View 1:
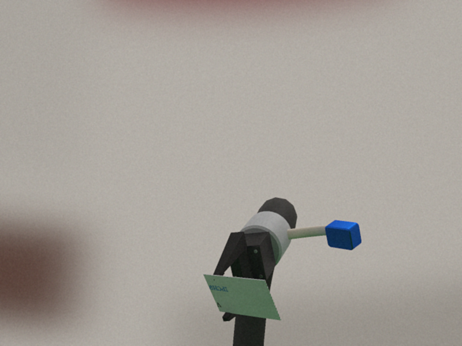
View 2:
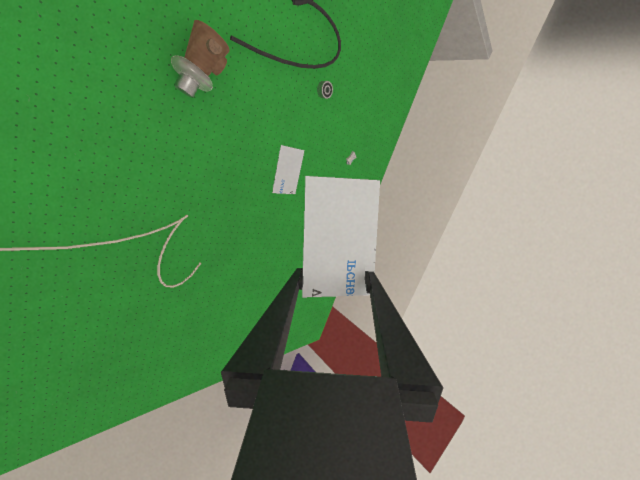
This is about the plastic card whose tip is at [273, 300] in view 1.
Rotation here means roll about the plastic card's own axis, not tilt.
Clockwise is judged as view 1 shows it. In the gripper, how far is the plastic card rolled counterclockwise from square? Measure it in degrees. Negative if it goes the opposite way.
14
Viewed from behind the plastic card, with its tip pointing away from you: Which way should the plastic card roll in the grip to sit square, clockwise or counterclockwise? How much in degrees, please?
14° counterclockwise
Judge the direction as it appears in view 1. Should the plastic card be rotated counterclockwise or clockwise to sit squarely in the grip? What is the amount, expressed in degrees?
14° clockwise
